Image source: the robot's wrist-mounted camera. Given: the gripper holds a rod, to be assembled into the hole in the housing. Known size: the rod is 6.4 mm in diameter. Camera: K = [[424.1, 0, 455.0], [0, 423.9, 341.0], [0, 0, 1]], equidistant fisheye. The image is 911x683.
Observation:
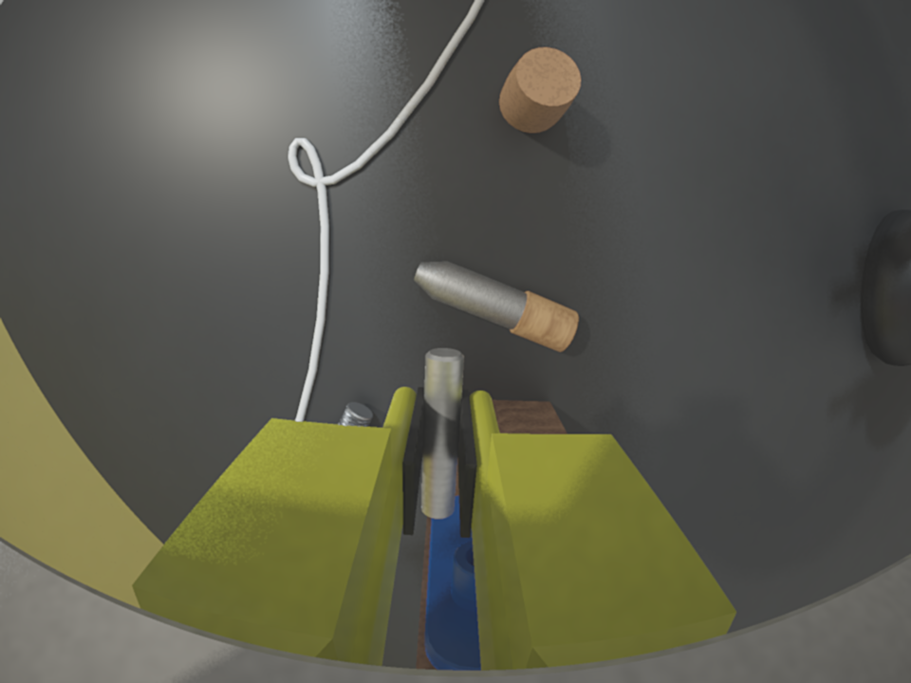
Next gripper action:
Shift the rod 10 mm right and 1 mm closer to the camera. Then guide it straight in.
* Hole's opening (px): (482, 556)
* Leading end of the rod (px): (437, 510)
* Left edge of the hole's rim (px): (465, 555)
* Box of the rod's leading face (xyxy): [424, 502, 450, 518]
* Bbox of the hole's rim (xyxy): [465, 545, 498, 568]
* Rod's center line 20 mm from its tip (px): (441, 420)
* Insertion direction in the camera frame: [-0.05, 0.96, 0.26]

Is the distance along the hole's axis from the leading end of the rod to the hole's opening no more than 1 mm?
No
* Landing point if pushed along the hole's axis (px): (436, 550)
